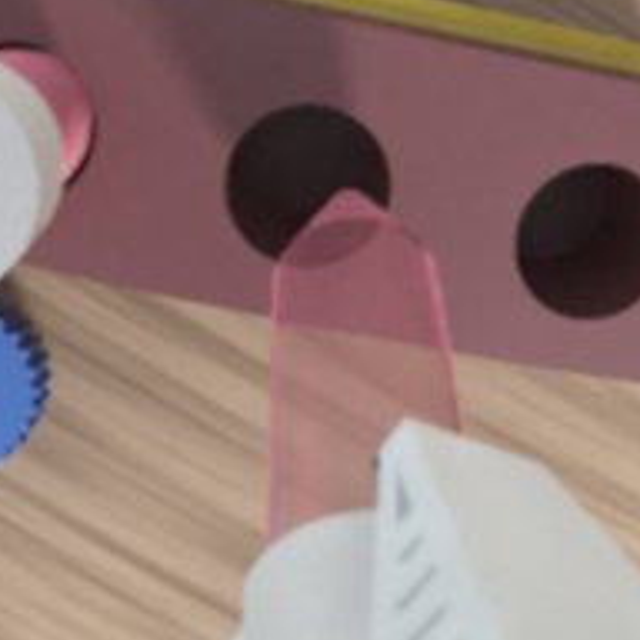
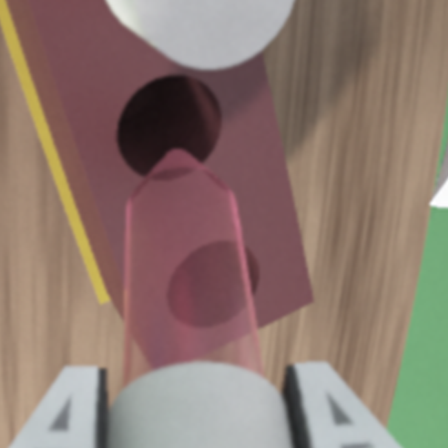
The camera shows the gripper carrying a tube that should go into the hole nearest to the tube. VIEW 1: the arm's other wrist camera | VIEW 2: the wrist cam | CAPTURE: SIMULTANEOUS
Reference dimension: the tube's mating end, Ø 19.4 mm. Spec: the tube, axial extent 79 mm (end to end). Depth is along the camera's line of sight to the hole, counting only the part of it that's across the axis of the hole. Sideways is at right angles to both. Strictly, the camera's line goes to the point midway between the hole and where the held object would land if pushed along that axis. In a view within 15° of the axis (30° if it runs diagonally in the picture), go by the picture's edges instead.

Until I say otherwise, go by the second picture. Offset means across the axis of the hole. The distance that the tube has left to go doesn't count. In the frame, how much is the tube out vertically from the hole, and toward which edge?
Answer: 3.3 mm, toward the bottom edge

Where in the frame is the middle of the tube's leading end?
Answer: (177, 159)

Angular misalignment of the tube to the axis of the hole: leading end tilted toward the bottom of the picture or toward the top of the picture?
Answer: Up

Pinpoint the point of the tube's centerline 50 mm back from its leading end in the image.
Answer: (191, 346)

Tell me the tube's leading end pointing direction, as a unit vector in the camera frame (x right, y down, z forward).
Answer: [0.00, -0.42, 0.91]

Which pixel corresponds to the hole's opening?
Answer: (170, 128)

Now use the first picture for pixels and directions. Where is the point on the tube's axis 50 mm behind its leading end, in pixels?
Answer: (369, 485)

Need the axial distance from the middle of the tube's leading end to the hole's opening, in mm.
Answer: 2.4 mm

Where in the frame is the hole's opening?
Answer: (307, 187)

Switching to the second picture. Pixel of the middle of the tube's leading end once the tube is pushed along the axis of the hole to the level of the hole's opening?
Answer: (172, 155)

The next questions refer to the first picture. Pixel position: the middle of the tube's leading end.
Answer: (349, 206)

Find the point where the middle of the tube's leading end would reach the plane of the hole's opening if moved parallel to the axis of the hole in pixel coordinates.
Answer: (348, 202)

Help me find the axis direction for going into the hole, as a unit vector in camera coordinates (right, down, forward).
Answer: [-0.01, -0.07, 1.00]

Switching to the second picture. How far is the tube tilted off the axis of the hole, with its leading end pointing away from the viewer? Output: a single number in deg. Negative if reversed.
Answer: 6

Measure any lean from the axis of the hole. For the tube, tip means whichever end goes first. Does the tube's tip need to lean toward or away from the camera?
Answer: It needs to lean toward the camera.

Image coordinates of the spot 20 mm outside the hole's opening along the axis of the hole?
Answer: (212, 168)

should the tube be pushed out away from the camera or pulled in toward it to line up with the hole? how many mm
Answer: pulled in toward the camera, 4.6 mm

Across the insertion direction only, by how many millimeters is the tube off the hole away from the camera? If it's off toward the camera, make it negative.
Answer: +4.6 mm

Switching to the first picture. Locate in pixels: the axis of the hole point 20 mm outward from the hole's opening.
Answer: (311, 219)

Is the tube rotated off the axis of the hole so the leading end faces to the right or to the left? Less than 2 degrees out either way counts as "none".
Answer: none
